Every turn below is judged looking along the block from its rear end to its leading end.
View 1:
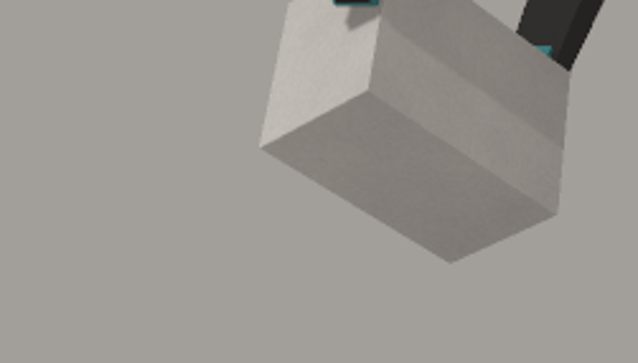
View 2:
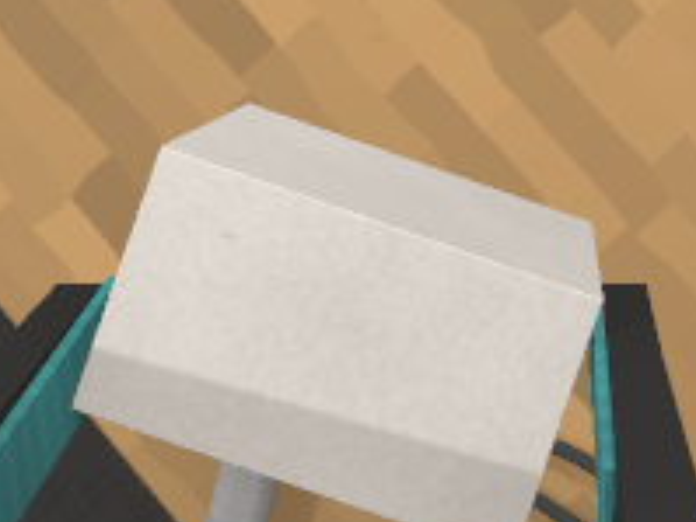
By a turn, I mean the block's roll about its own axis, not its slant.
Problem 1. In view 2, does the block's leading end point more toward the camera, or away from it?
Away
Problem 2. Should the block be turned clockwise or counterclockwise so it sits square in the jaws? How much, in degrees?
Counterclockwise, 19.2 degrees
